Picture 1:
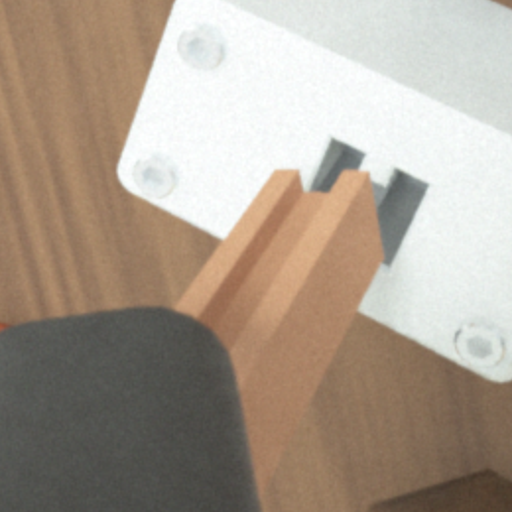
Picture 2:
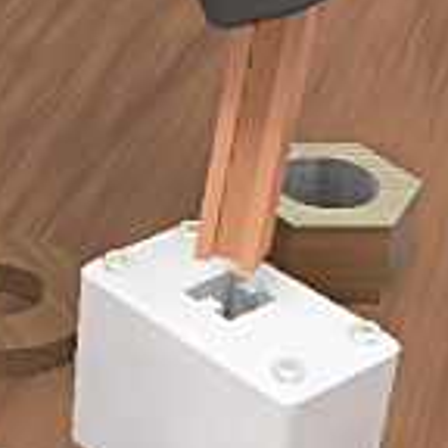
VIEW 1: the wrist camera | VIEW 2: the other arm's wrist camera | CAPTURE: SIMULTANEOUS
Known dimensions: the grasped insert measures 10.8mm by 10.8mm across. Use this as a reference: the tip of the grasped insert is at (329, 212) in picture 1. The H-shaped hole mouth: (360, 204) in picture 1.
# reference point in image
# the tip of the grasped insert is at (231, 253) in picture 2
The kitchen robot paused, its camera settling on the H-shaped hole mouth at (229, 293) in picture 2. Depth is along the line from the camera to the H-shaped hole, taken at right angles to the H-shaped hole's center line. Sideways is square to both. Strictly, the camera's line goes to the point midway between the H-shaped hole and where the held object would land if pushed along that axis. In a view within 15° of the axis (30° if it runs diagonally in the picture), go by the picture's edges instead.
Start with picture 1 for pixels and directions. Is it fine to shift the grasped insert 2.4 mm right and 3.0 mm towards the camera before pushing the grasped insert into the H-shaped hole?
No. That move goes the wrong way. Tilt the grasped insert's back end 5° towards the camera, pivoting on its tip. Twist it 29° clockwise, as seen from its back end. Move the grasped insert 2.4 mm right and 3.0 mm away from the camera. Then slide it straight in.
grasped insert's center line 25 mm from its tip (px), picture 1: (246, 347)
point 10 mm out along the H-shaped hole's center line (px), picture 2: (235, 244)
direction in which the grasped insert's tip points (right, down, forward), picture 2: [-0.12, 0.81, 0.57]
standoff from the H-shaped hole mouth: 10.3 mm
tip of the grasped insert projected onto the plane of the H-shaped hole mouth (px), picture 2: (225, 304)
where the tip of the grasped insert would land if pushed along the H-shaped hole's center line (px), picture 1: (353, 174)
